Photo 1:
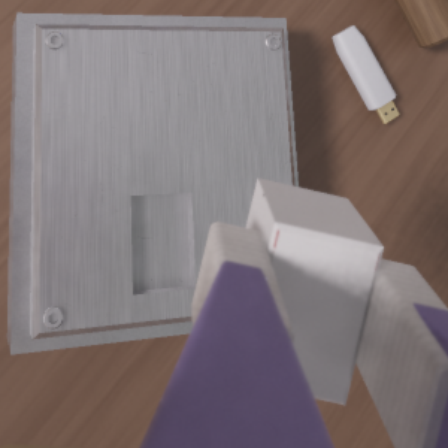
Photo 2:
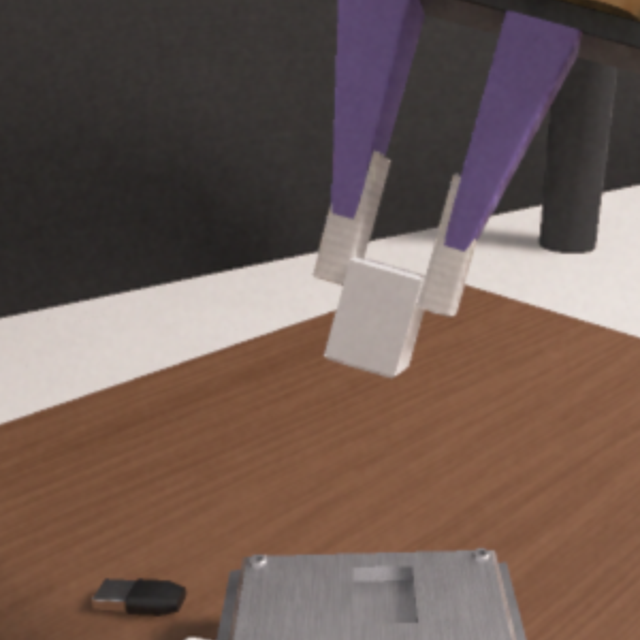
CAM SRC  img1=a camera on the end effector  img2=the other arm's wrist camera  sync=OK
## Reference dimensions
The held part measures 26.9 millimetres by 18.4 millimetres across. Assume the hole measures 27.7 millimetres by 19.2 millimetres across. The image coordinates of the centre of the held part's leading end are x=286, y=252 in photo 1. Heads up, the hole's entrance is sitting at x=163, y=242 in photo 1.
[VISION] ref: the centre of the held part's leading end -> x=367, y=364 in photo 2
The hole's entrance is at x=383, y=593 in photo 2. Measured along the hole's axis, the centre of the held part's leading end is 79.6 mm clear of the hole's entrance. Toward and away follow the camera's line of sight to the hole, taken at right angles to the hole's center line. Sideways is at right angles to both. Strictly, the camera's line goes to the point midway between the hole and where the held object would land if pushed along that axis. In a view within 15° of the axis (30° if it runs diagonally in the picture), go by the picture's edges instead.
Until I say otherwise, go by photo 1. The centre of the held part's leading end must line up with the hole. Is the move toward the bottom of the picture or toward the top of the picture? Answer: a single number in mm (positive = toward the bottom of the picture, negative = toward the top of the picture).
6.4

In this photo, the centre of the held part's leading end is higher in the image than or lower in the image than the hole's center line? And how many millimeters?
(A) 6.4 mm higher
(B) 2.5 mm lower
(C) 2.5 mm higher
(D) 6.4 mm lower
A

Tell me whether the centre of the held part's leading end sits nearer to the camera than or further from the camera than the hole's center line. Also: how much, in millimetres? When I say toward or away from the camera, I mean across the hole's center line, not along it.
2.9 mm further

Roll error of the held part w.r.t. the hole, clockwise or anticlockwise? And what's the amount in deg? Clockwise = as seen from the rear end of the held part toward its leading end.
13 deg clockwise

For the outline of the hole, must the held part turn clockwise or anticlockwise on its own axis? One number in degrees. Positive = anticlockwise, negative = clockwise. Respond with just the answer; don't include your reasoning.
13

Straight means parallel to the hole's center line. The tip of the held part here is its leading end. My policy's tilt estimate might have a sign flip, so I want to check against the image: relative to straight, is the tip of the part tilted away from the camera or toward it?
The tip is tilted away from the camera.

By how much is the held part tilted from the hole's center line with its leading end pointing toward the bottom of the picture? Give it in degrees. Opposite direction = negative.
-20
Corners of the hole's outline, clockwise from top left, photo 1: x=130, y=195, x=191, y=192, x=195, y=288, x=132, y=294
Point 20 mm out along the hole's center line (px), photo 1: x=181, y=249
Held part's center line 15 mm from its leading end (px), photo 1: x=299, y=285
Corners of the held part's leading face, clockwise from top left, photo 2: x=327, y=359, x=346, y=351, x=404, y=368, x=390, y=378
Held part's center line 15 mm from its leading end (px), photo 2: x=382, y=309
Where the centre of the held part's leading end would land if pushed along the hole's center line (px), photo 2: x=368, y=604
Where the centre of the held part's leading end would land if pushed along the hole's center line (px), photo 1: x=178, y=223

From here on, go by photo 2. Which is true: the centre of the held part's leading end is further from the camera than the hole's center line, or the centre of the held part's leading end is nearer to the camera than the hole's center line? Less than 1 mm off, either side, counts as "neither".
Nearer

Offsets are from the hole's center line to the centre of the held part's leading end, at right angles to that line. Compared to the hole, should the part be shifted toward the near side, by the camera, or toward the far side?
Toward the far side, 5.1 mm.
